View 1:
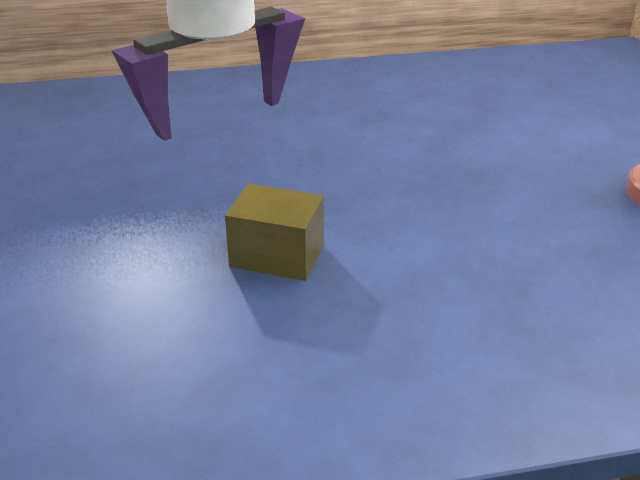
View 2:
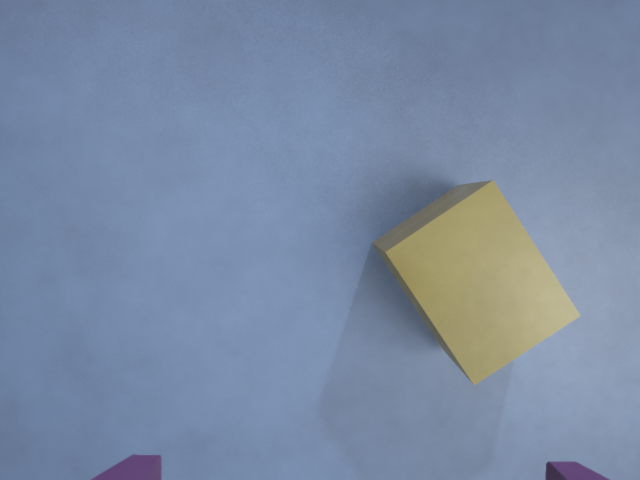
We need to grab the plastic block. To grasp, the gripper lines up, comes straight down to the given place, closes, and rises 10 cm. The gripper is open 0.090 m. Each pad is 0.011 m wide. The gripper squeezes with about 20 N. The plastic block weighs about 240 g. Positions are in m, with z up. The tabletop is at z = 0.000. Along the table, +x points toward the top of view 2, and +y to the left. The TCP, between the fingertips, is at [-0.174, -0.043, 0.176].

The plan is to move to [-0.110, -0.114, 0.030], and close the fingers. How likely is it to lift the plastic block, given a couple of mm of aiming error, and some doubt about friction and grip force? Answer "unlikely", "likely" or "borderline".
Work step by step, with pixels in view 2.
Open fingertips: [383, 203] and [557, 207]
Their height above the table: 0.030 m
Way in: clear.
The fingers overlap it by 0.028 m from their tips.
They meet a corner or a slope.
That's too steep for friction to hold.
Answer: unlikely
